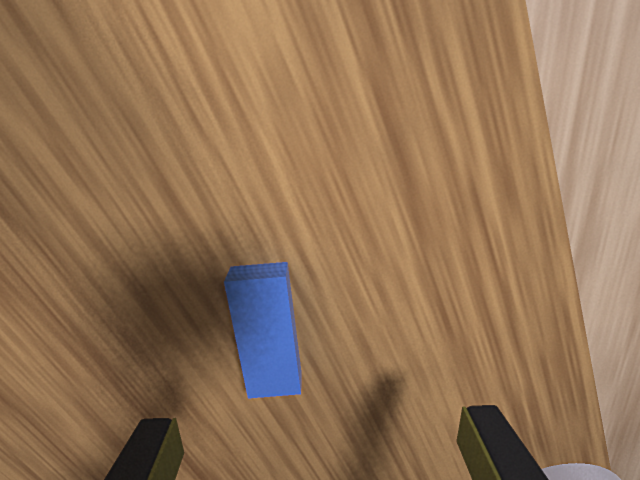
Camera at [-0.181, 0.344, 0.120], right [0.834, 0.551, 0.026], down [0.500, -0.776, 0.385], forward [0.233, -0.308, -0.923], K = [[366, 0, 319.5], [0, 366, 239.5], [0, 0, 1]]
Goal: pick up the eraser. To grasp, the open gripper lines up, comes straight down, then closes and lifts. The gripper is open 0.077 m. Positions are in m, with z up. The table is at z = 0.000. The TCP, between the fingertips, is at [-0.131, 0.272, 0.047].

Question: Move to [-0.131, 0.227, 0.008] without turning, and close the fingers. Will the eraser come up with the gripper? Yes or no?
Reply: No

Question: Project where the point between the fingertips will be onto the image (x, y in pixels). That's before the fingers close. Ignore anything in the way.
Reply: [258, 414]

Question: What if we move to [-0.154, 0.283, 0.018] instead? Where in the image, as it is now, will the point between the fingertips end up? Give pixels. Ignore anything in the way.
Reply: [277, 303]

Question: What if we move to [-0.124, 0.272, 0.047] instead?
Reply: [341, 439]

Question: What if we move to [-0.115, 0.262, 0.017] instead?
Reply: [337, 391]

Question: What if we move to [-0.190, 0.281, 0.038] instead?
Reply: [144, 286]

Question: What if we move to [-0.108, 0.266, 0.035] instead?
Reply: [366, 433]
